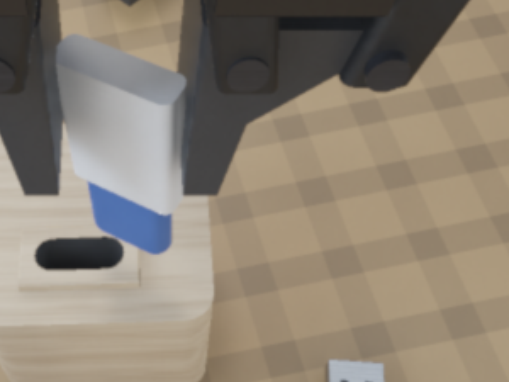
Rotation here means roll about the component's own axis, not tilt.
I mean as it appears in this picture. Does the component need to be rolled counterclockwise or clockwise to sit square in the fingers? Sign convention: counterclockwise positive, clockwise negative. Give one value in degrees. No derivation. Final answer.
31

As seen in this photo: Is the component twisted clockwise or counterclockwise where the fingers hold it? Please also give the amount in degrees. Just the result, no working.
31° clockwise
